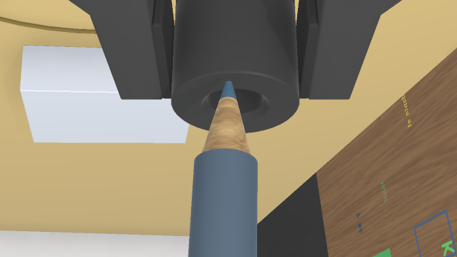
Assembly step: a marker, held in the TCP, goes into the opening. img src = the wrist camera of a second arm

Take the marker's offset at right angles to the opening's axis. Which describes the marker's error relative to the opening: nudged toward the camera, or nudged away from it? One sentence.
It's nudged toward the camera.
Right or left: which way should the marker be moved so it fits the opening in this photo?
right
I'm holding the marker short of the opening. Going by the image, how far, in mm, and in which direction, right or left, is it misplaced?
1.4 mm, left
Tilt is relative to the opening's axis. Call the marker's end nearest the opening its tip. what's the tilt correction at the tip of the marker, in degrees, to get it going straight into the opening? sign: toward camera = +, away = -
+3°
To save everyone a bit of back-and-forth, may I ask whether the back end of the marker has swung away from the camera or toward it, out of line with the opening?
Toward
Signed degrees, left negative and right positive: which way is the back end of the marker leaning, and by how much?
-2°
